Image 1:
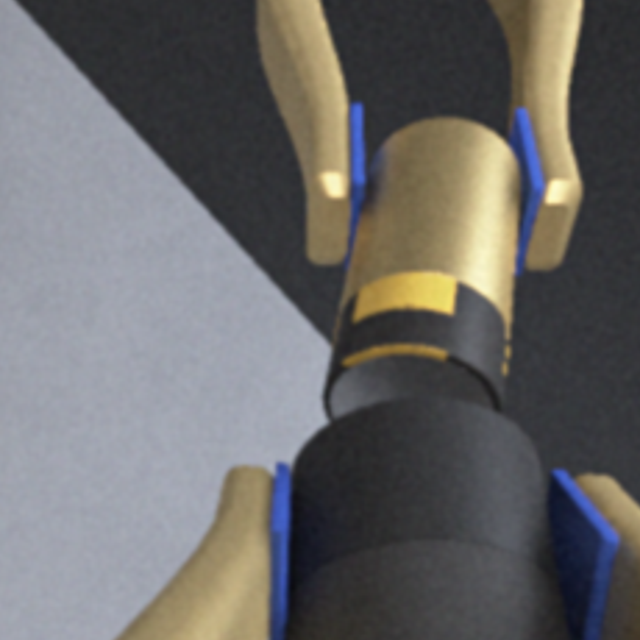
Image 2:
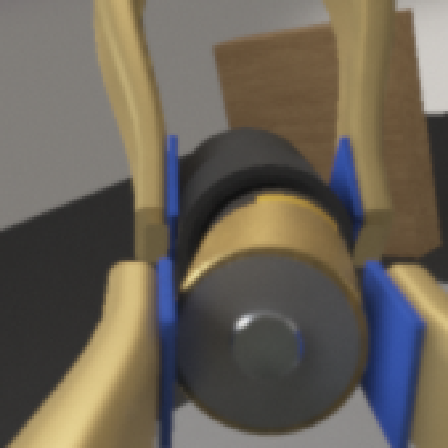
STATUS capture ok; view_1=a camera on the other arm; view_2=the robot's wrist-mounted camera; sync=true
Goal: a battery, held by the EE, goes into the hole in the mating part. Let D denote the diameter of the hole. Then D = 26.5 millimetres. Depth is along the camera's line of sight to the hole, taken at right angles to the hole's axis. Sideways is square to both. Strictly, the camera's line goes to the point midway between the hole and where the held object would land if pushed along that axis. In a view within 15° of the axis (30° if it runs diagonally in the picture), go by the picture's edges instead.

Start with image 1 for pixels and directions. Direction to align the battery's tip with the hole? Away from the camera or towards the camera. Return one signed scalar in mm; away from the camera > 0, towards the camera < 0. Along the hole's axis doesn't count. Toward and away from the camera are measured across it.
2.1
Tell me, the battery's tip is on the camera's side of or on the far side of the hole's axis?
Camera's side
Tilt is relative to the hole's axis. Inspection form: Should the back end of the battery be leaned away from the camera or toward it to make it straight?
The back end should be leaned 3° away from the camera.
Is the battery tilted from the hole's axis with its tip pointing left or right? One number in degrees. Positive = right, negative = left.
-9
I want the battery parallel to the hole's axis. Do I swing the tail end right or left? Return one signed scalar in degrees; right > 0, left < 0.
-9
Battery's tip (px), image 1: (410, 411)
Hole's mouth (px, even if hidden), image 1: (412, 484)
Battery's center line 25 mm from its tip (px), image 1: (428, 289)
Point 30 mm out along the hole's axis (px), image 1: (402, 336)
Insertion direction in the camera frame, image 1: [-0.02, 0.82, -0.57]
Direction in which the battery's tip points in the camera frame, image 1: [-0.18, 0.85, -0.50]
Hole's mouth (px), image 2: (265, 252)
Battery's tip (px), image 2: (273, 259)
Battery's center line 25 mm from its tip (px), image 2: (270, 295)
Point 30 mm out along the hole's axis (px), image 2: (287, 305)
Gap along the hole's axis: 11.8 mm
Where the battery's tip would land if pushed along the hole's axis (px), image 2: (266, 241)
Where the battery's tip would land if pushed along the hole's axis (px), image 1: (414, 474)
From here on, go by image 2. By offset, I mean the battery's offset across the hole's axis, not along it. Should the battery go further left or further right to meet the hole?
left
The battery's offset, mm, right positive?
0.9 mm
